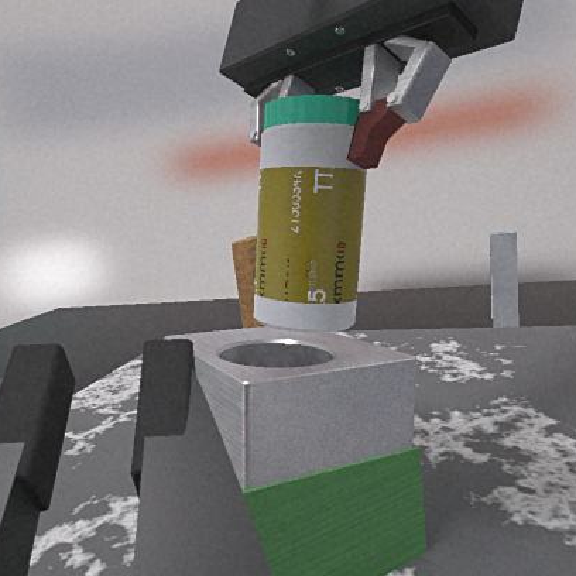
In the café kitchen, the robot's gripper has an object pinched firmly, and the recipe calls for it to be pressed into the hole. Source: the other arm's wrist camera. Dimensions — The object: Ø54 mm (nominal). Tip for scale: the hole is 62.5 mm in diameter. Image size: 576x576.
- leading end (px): (303, 321)
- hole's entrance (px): (275, 351)
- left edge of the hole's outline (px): (219, 350)
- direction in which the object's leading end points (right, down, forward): [-0.03, 0.98, 0.18]
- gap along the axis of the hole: 17.1 mm
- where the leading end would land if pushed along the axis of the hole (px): (302, 352)
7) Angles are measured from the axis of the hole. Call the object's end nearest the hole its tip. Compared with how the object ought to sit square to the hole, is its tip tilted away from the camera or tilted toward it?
Away from the camera
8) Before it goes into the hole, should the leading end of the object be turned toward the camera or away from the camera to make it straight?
toward
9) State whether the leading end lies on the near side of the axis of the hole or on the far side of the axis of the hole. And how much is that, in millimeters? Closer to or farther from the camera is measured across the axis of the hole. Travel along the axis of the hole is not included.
Hard to tell from this view: probably between 6.0 mm to the near side and 8.0 mm to the far side. I'd look again from closer, or from another side.
